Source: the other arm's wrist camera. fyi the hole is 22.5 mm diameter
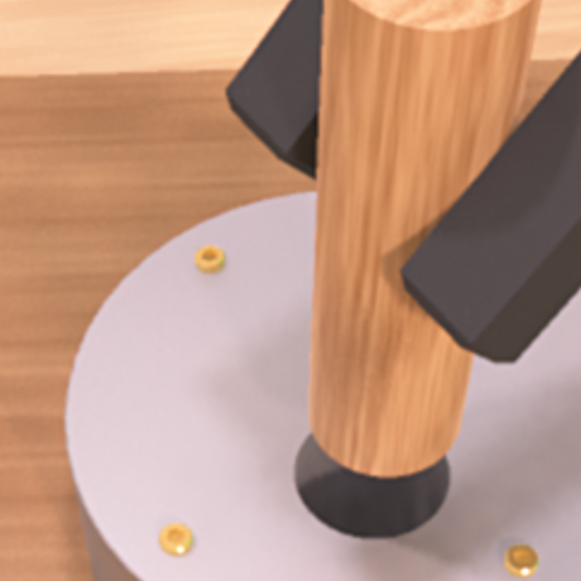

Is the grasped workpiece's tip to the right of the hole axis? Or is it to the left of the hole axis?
Right

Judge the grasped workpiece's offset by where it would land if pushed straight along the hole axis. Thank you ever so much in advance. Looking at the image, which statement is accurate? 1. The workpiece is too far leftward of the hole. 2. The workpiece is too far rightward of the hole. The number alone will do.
2

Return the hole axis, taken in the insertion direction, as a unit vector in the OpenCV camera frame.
[0.00, 0.46, 0.89]

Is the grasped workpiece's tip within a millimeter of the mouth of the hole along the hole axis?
No

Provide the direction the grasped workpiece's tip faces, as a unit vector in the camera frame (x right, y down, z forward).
[0.00, 0.46, 0.89]

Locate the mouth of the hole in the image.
(372, 473)

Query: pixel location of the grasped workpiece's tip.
(384, 413)

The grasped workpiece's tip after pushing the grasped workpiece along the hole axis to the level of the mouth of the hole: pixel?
(378, 468)

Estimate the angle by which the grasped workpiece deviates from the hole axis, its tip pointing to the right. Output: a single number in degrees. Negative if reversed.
0

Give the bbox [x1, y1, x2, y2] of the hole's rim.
[293, 410, 449, 539]

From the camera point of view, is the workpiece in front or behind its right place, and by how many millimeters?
Behind, 0.9 mm

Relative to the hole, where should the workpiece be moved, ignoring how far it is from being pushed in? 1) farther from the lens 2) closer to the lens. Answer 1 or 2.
2
